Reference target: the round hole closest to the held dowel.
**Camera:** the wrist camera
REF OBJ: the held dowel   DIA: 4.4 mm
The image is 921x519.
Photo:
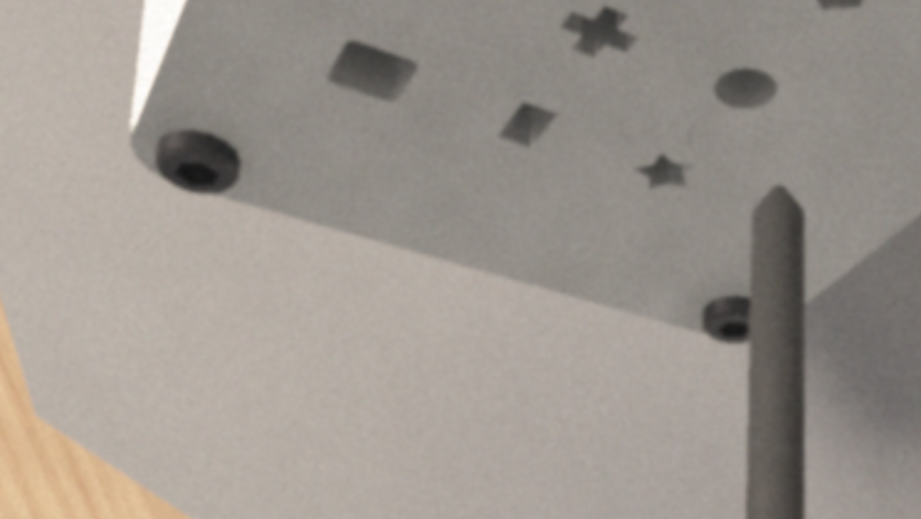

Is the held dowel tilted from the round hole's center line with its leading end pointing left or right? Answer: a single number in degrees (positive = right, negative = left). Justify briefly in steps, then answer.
Leading end at (779, 191)
20 mm back along its center line: (776, 397)
If it were straight, that would be at (787, 413)
The difference has a component of 10.8 px left
At about 12.97 px/mm, that's 10.8 / 12.97 = 0.8 mm
Its rear end leans asin(0.8 / 20) = 2° that way, so its leading end points right
So: 2

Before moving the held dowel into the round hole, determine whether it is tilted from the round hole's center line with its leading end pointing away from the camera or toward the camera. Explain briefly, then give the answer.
Leading end at (779, 191)
20 mm back along its center line: (776, 397)
If it were straight, that would be at (787, 413)
The difference has a component of 14.2 px toward the camera
At about 5.8 px/mm, that's 14.2 / 5.8 = 2.4 mm
Its rear end leans asin(2.4 / 20) = 7° that way, so its leading end points away from the camera
So: away

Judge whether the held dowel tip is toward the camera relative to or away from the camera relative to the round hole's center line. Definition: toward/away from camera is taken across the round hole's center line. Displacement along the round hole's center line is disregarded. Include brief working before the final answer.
Leading end at (779, 191), round hole at (745, 89)
Gap along the axis ≈ 7.7 mm
Pushed straight in, it lands at (775, 111)
Its miss has a component of 23.3 px away from the camera
Scale that way ≈ 7.73 px/mm
Offset = 23.3 / 7.73 = 3.0 mm
So: away
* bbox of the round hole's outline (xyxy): [714, 68, 777, 109]
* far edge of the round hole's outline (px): (746, 109)
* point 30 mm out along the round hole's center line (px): (756, 424)
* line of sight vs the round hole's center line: 53°
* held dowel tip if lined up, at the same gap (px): (748, 170)
